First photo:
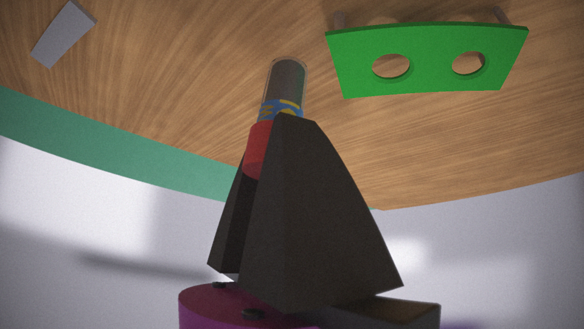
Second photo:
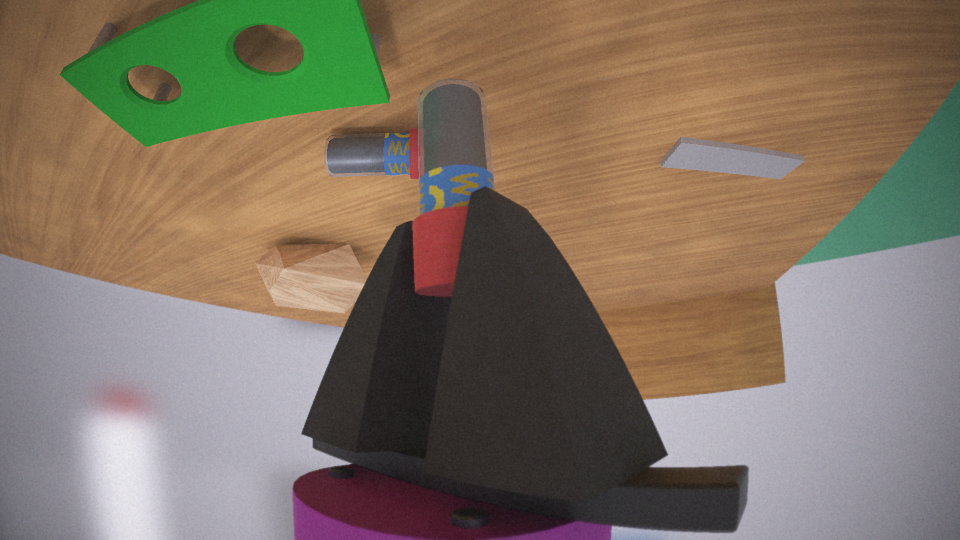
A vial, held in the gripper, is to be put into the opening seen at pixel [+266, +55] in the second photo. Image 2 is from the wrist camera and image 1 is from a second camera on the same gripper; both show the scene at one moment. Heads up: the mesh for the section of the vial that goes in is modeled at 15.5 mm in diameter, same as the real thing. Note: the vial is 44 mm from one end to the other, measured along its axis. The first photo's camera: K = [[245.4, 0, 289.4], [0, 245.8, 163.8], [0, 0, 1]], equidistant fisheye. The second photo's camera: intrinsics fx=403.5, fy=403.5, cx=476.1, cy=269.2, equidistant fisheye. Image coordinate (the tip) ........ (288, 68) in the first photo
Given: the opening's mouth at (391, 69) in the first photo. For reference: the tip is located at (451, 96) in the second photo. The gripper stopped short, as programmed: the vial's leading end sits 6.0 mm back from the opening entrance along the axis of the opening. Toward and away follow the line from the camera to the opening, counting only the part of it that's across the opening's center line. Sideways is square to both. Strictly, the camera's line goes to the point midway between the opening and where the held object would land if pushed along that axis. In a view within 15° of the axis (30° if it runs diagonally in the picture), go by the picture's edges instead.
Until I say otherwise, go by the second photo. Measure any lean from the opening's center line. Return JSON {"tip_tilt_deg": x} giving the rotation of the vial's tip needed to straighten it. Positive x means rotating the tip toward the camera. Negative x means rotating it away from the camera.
{"tip_tilt_deg": -3}
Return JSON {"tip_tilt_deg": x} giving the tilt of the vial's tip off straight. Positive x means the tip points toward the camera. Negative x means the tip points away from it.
{"tip_tilt_deg": 3}
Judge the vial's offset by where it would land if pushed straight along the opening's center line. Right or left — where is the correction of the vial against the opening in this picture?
Left
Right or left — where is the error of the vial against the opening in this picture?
Right
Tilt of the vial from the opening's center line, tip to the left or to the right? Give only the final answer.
Left
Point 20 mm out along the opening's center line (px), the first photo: (399, 107)
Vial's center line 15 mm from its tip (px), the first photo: (283, 97)
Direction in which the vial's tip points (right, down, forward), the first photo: [0.12, -0.92, 0.37]
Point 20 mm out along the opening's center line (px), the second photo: (244, 126)
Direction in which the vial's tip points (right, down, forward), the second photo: [-0.07, -0.98, 0.19]
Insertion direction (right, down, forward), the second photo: [-0.03, -0.97, 0.25]
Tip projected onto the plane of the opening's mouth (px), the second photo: (451, 77)
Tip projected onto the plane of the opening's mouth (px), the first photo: (289, 57)
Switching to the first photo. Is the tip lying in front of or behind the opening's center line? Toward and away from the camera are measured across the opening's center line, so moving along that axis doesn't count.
In front
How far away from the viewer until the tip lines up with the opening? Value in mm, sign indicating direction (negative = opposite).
11.1
